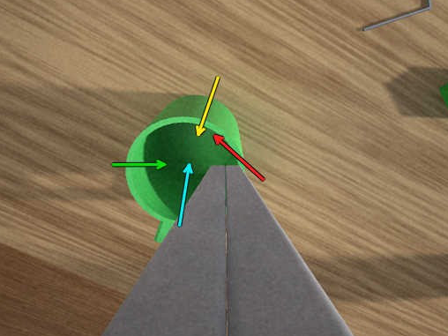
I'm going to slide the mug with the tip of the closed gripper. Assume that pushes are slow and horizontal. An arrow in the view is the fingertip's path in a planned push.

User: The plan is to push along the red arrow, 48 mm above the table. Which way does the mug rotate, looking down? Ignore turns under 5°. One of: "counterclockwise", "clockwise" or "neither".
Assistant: counterclockwise
